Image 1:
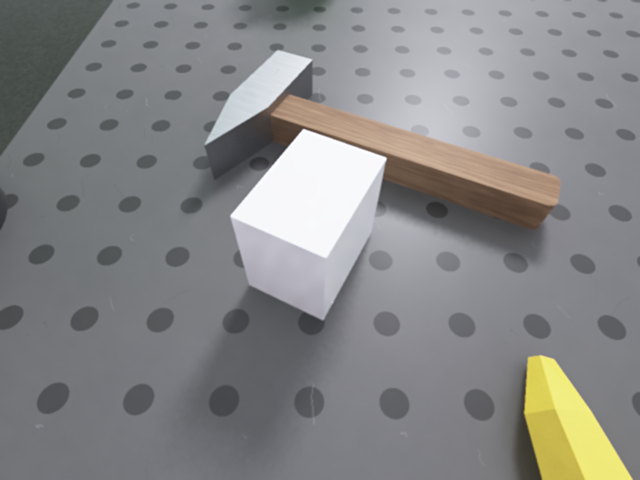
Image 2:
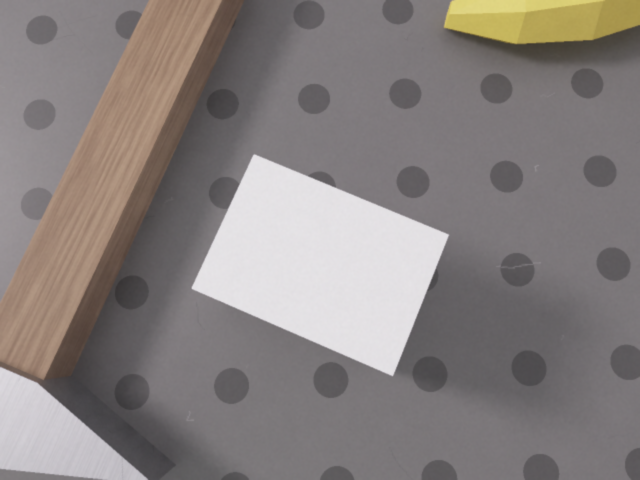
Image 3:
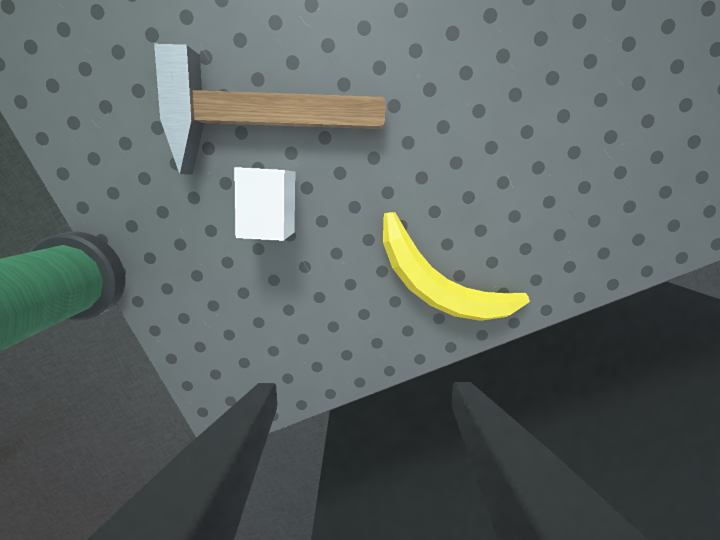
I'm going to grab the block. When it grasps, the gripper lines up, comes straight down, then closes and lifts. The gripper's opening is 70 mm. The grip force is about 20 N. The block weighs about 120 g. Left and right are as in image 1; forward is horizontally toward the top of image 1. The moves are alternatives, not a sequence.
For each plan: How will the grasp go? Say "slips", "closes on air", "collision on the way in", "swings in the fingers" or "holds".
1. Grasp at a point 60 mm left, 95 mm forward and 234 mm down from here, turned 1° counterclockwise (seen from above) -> holds
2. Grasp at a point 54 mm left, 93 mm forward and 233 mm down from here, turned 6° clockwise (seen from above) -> holds
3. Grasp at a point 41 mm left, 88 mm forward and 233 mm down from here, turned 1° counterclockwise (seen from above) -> collision on the way in
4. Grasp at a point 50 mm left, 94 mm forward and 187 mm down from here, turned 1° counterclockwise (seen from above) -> closes on air
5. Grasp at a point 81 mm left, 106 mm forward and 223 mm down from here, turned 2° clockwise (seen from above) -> collision on the way in
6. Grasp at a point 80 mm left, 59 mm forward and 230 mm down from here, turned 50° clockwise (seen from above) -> slips
